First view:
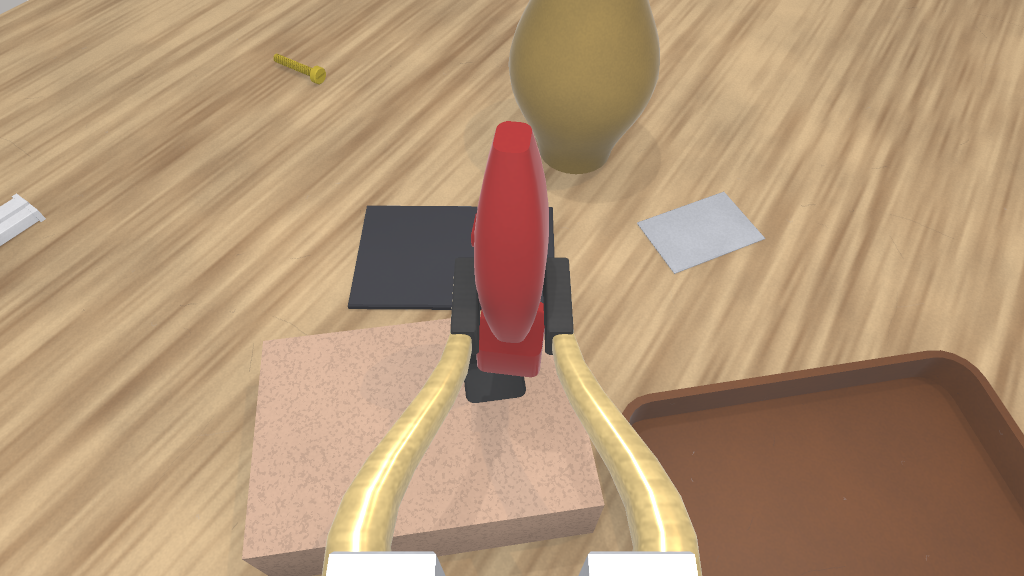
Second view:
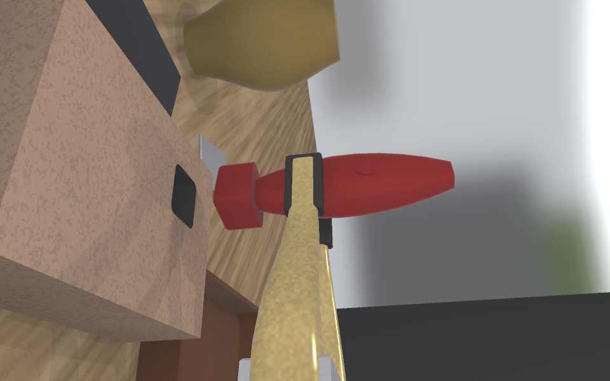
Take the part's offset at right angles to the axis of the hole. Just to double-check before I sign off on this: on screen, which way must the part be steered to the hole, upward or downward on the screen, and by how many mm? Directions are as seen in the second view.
Upward, 2 mm

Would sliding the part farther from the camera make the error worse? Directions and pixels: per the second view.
Yes

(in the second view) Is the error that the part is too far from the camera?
Yes
